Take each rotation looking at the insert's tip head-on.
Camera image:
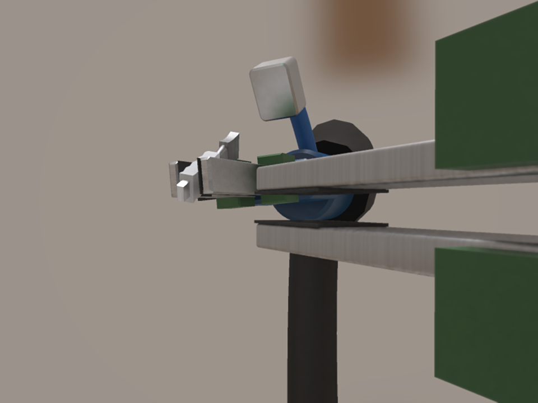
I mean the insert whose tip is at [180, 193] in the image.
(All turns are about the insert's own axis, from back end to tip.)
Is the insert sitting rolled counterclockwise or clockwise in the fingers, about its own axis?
clockwise
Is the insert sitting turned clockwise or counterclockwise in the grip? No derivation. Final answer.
clockwise
